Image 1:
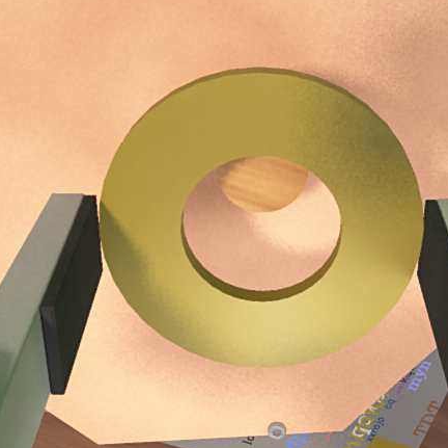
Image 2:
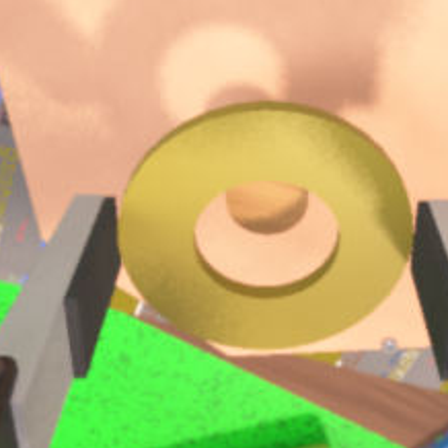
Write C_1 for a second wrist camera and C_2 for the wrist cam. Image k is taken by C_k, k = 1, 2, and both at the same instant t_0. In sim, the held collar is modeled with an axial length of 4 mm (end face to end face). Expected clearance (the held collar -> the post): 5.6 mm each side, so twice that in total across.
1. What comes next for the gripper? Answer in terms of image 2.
It's lined up and straight, so guide it straight on.
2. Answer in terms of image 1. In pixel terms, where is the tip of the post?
(262, 171)
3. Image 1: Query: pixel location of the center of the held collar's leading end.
(261, 221)
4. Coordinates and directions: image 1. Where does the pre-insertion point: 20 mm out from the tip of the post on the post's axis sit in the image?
(262, 210)
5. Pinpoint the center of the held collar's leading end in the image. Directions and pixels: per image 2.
(266, 230)
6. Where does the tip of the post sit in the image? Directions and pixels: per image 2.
(267, 201)
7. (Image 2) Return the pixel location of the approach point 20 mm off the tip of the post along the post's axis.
(266, 254)
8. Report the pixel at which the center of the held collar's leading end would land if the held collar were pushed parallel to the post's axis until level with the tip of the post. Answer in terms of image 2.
(267, 187)
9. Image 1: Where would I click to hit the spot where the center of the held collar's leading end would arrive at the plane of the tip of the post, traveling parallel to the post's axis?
(262, 187)
